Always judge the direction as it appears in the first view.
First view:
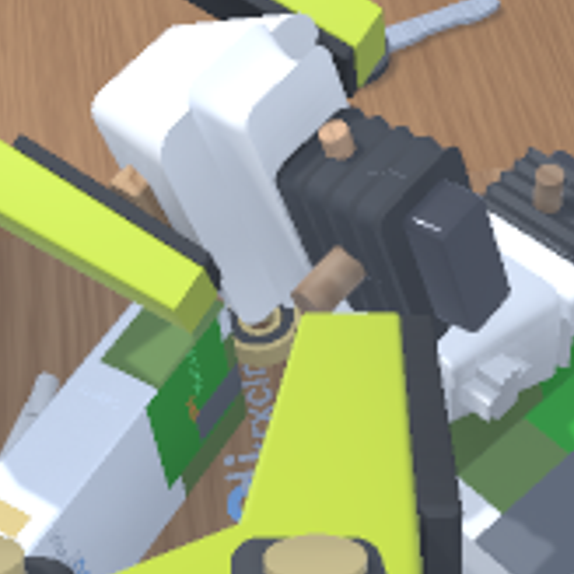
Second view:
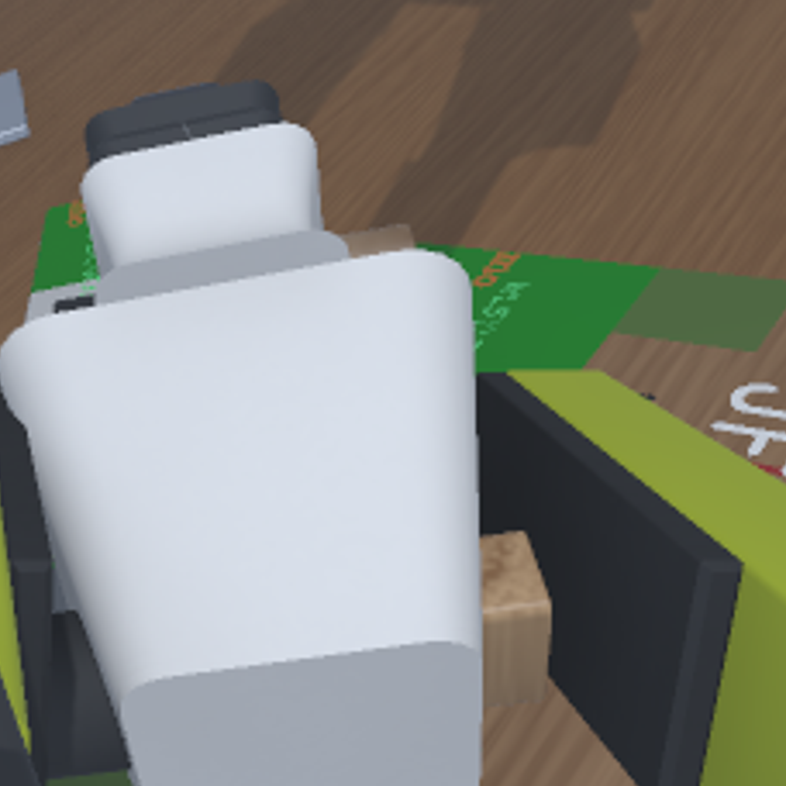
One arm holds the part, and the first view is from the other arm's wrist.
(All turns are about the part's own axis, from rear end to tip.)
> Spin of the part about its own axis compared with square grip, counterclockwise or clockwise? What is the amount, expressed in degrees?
clockwise, 14°
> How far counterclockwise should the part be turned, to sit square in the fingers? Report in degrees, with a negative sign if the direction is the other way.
+14
